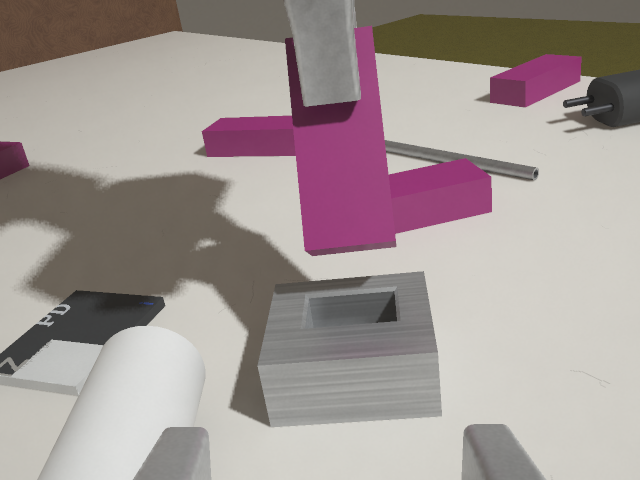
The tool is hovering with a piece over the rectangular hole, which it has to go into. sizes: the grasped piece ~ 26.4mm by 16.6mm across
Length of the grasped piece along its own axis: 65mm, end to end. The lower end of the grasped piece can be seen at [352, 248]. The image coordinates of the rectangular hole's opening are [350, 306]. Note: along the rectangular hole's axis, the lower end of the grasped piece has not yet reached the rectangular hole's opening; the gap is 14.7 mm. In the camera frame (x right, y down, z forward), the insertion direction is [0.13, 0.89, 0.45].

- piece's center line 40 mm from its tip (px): [338, 119]
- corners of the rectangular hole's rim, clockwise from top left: [308, 295], [394, 288], [396, 319], [304, 326]
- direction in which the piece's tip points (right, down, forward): [0.10, 0.99, -0.13]
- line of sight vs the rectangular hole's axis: 57.5°
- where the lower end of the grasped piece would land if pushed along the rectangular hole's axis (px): [357, 290]
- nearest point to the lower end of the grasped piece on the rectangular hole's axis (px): [344, 264]

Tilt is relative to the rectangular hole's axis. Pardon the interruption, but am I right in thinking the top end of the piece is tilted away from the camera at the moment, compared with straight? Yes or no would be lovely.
Yes

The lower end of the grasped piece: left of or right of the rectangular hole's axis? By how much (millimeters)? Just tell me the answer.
right, 2.7 mm

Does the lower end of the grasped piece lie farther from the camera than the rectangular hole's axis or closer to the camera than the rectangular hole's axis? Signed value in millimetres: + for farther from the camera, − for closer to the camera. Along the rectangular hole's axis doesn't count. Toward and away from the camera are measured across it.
8.7

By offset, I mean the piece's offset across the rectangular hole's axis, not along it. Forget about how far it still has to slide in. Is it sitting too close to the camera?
No

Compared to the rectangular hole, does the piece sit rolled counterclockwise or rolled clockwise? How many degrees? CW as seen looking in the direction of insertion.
clockwise, 0.1°
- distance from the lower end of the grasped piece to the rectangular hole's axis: 9.1 mm
